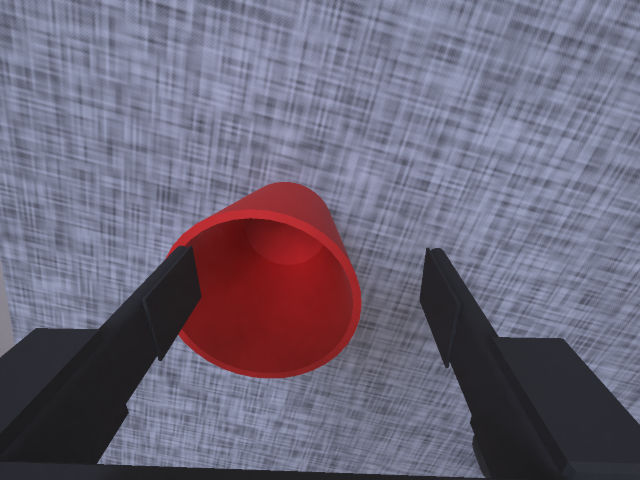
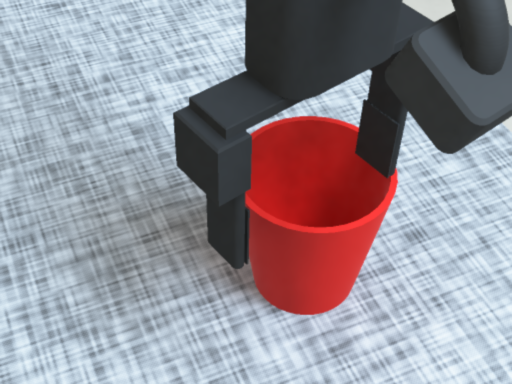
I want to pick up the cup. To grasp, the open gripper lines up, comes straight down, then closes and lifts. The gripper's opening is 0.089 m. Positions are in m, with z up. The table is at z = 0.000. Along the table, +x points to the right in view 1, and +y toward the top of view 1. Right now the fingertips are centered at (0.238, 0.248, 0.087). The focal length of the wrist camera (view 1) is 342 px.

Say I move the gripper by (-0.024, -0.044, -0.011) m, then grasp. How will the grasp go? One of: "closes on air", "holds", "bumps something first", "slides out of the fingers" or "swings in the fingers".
holds

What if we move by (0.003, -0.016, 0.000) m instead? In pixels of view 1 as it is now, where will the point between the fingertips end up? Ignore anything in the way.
(317, 306)

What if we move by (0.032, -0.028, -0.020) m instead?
(378, 303)
